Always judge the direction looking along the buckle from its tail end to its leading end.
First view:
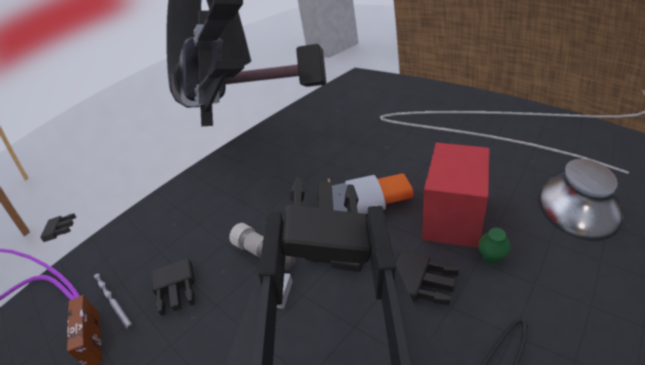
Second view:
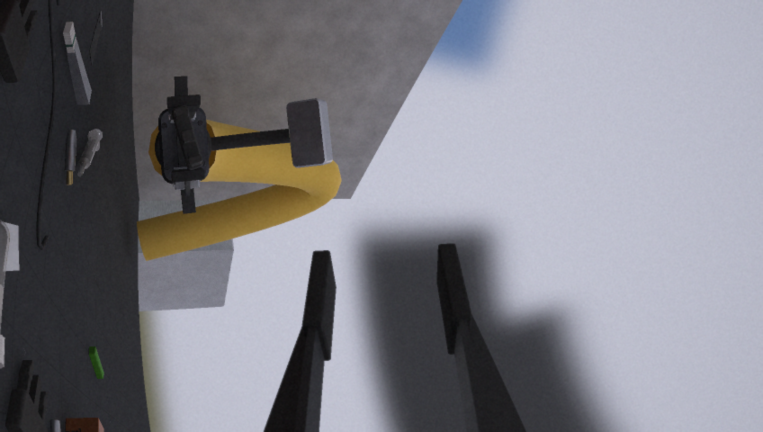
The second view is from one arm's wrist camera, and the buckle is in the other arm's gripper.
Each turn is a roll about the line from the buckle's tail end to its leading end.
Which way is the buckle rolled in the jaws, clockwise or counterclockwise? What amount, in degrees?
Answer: Clockwise, 13°
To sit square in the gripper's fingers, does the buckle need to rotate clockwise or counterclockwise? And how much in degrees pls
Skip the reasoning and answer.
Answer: Counterclockwise, 13°
